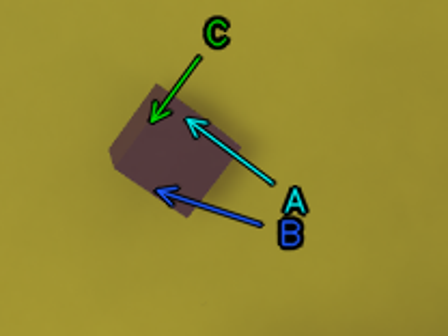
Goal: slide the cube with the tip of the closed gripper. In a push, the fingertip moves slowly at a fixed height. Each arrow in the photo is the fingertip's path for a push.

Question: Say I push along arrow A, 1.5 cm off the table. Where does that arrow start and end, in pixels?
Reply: From (272, 183) to (187, 119)

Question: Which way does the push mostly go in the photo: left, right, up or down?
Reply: left

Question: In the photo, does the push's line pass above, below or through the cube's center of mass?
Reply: Above it

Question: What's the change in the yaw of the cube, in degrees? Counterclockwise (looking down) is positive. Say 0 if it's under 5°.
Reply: 46
